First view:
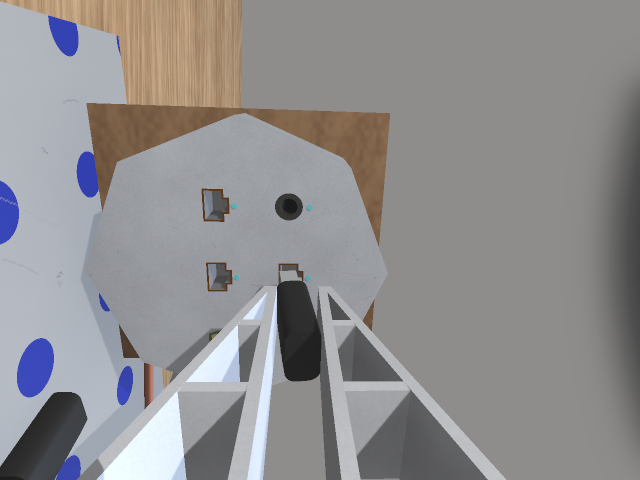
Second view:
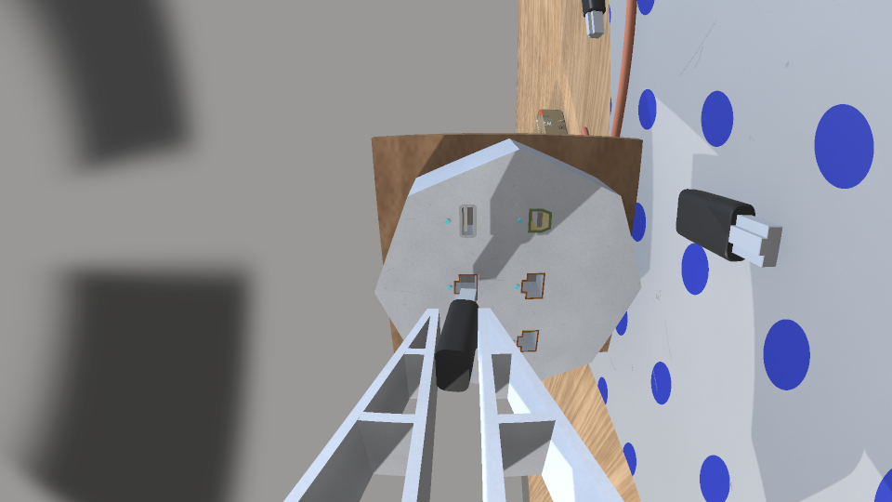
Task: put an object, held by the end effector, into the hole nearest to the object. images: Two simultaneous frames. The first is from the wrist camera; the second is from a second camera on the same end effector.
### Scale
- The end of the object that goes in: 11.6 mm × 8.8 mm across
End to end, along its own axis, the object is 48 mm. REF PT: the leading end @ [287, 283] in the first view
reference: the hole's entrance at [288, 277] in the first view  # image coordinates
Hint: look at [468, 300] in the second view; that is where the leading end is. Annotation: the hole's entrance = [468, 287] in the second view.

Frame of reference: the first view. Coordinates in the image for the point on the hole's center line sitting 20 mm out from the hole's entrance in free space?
[286, 299]
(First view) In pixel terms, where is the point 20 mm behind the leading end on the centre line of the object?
[293, 308]
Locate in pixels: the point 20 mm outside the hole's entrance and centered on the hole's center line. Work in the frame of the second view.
[469, 312]
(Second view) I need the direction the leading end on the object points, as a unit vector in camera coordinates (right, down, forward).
[0.17, -0.38, 0.91]
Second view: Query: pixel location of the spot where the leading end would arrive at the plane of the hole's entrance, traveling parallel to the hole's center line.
[468, 290]
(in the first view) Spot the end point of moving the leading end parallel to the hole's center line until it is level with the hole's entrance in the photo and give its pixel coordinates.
[288, 274]
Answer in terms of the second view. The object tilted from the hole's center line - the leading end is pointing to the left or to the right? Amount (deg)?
7° right
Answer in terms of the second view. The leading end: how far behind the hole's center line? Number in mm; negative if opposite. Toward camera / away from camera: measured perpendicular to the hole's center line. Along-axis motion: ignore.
+1.4
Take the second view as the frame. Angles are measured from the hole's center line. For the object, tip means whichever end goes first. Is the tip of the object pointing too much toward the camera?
No
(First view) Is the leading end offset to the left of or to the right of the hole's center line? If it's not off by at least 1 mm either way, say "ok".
ok
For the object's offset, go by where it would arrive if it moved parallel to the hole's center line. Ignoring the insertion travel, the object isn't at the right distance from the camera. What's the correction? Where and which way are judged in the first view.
Move it farther from the camera.
